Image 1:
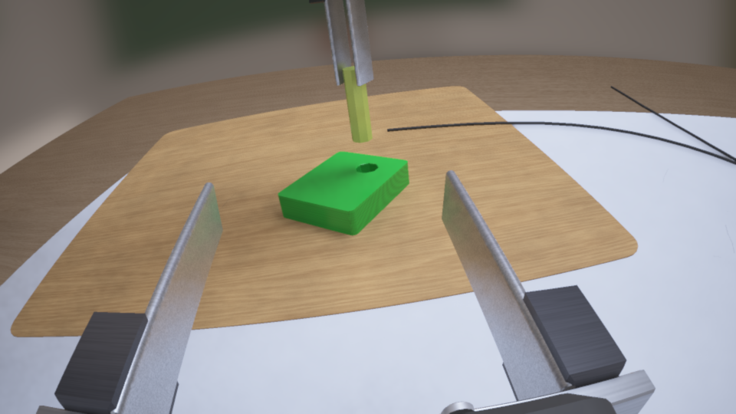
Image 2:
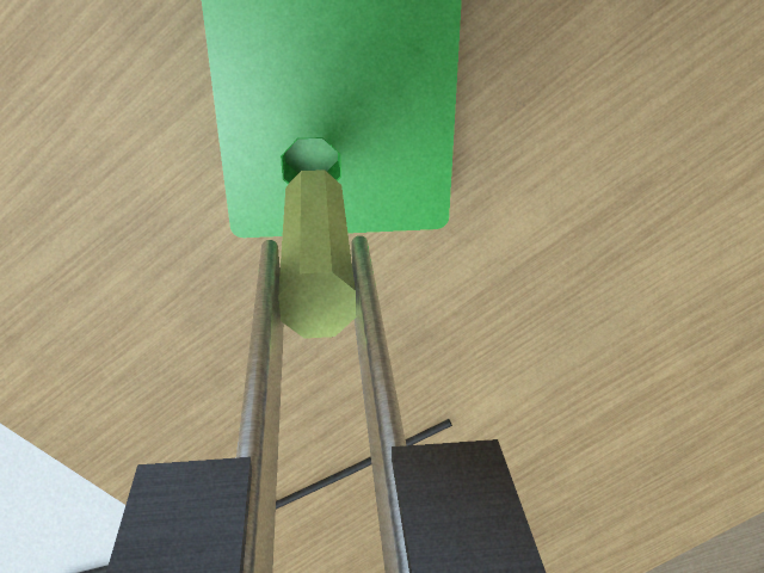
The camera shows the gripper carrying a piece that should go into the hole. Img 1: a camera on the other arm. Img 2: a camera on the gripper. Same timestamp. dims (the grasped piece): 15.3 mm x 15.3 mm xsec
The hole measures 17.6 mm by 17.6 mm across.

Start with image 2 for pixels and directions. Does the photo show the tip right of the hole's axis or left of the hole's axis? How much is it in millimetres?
0.5 mm right
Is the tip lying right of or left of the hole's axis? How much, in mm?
0.5 mm right
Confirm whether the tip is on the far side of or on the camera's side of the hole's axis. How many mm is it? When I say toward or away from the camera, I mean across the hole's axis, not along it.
0.5 mm to the camera's side
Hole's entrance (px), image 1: (367, 167)
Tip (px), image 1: (362, 139)
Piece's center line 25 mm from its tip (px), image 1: (358, 109)
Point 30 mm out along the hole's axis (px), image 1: (362, 133)
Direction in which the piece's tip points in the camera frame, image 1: [0.12, 0.86, 0.50]
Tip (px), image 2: (314, 196)
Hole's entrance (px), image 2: (311, 166)
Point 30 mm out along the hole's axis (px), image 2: (312, 205)
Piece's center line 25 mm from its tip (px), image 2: (315, 235)
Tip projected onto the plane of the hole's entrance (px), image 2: (313, 165)
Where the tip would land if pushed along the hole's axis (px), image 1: (366, 167)
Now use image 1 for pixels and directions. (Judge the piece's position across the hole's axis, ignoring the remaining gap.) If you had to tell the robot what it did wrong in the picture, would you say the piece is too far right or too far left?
I'd say it's too far left.
